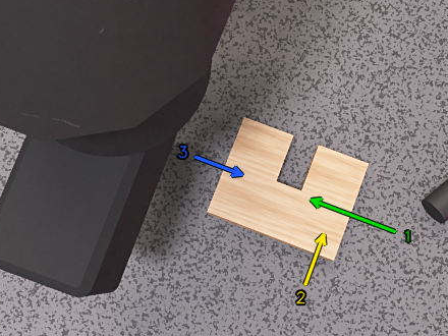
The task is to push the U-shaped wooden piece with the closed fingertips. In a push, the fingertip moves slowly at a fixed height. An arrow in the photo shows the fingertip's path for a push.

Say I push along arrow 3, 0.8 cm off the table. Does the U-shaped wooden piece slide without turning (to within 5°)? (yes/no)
yes
